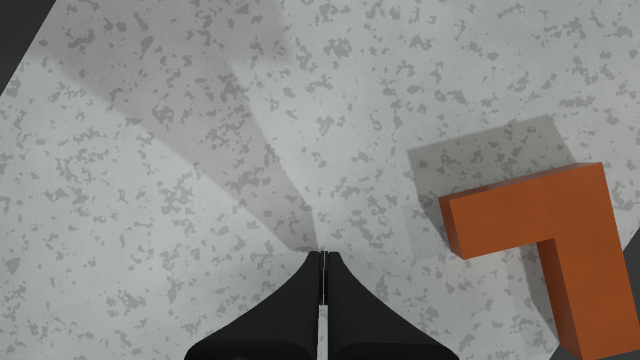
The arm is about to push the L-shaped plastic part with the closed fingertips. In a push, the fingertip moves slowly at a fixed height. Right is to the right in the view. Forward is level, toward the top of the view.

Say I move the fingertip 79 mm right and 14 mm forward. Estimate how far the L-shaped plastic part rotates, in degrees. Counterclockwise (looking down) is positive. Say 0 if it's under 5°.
-15

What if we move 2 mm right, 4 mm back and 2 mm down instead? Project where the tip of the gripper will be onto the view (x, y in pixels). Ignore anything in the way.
(328, 275)

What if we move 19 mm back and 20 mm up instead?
(323, 340)
